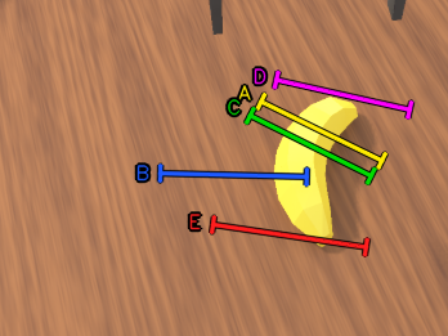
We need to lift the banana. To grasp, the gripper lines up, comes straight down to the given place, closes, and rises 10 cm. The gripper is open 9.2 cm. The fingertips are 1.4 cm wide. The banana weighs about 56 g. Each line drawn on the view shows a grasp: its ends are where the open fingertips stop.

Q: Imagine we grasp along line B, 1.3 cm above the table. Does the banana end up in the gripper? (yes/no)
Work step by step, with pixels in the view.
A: Open fingertips: (160, 173) and (306, 176)
Way in: a finger hits the banana at (308, 154).
Answer: no
